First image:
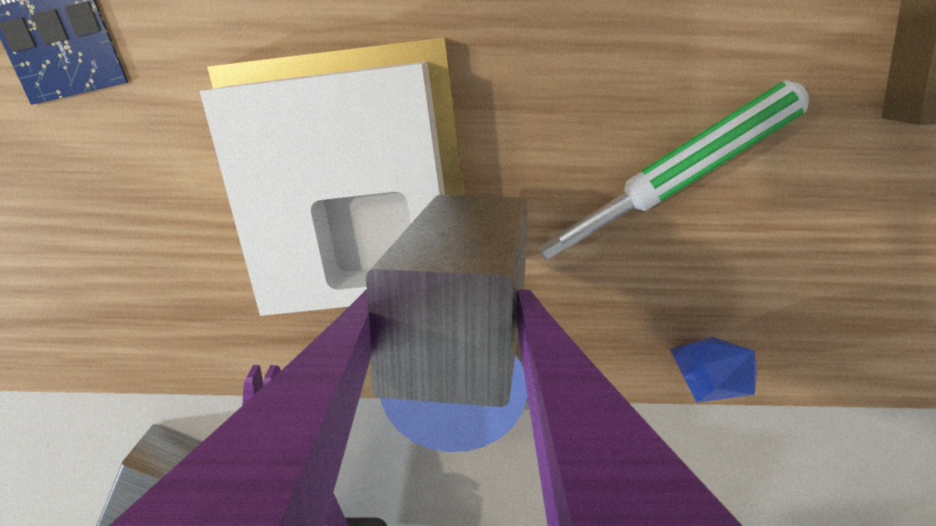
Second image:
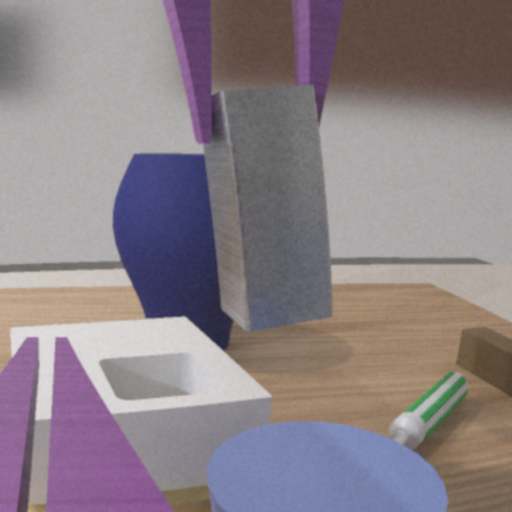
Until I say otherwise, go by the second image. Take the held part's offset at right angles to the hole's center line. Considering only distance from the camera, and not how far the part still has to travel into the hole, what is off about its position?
It is too far from the camera
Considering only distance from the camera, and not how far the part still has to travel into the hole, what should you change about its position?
Move it closer to the camera
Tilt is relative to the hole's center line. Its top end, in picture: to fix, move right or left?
right
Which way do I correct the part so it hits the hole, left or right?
left
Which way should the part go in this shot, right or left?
It should go left.
